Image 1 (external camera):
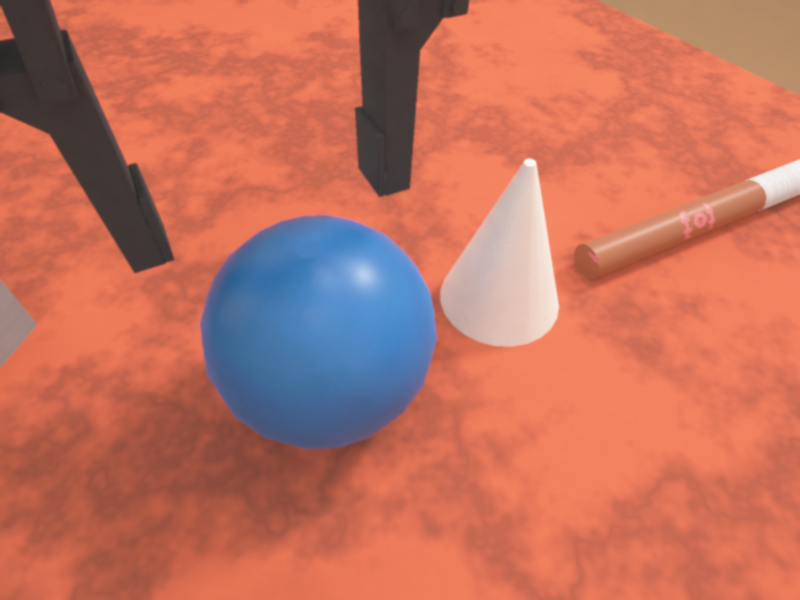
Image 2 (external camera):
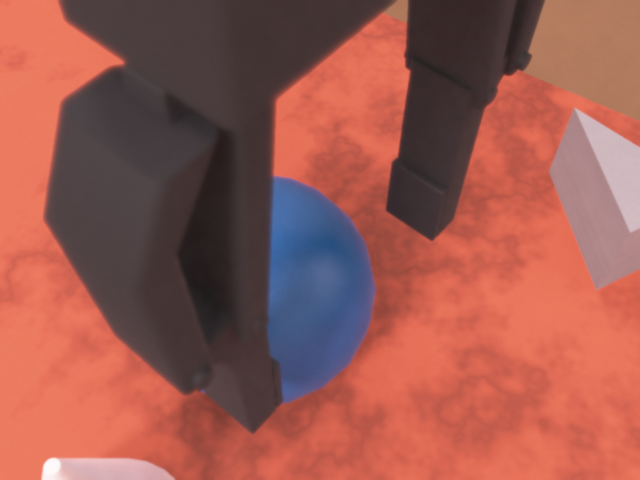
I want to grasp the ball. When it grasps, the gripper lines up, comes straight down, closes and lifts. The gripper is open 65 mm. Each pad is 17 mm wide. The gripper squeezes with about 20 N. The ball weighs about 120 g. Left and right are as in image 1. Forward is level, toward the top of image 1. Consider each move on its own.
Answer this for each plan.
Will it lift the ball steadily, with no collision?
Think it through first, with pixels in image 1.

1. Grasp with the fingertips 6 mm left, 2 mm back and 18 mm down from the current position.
Open fingertips: [166, 285] and [352, 225]
Their height above the table: 46 mm
Way in: a finger hits the ball at [362, 233].
Answer: No.

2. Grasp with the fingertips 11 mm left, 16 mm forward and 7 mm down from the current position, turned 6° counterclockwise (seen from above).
Open fingertips: [158, 229] and [336, 166]
Their height above the table: 56 mm
Way in: clear.
Between the pads: nothing. They close 10 mm to the side of it.
Answer: No.
